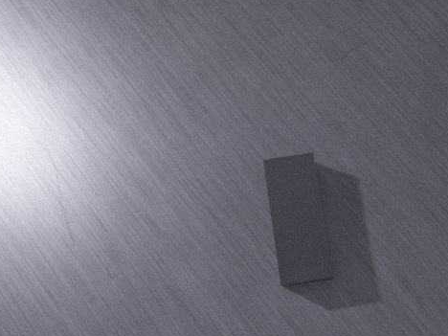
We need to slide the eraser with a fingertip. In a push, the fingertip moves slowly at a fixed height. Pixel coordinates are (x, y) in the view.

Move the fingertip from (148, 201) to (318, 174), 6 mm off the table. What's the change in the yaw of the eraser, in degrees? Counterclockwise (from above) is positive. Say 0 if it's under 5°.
-50
